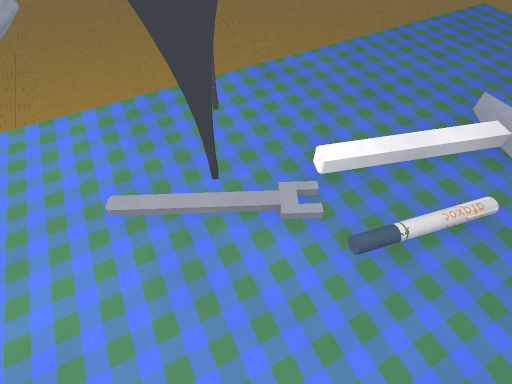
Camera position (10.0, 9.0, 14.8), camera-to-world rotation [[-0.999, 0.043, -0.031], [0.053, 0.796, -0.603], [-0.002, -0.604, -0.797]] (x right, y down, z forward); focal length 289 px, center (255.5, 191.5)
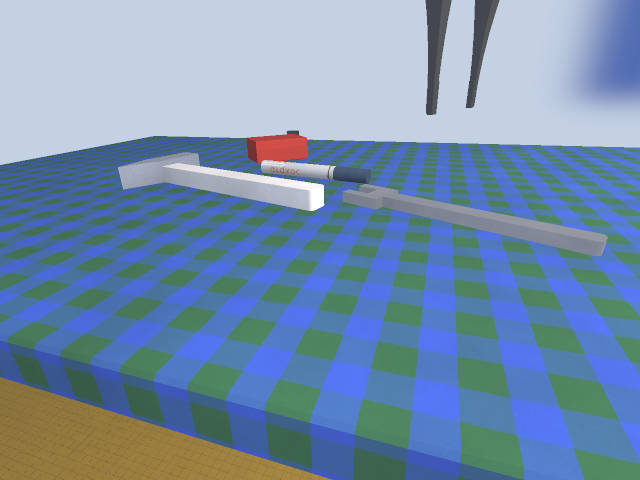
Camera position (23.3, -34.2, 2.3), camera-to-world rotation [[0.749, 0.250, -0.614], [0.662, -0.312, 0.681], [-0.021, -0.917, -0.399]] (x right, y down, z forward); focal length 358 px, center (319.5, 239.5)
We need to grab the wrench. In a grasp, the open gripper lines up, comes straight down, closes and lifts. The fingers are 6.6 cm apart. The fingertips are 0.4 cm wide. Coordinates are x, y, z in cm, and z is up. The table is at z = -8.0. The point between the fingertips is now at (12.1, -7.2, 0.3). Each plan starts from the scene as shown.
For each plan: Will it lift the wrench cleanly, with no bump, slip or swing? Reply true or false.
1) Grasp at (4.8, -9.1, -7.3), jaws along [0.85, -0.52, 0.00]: false
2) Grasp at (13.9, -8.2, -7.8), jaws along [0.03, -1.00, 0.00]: true
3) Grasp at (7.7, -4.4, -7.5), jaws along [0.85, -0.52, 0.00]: false
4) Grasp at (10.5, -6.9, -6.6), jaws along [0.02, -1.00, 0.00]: false
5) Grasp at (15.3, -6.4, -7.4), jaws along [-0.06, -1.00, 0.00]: true
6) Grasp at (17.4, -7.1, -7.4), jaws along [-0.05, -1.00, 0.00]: true
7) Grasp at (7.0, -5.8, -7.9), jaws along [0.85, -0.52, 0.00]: false
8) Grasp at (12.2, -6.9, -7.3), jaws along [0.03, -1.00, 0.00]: true
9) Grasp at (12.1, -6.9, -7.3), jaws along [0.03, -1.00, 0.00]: true
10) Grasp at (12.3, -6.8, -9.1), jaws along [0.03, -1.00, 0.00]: false
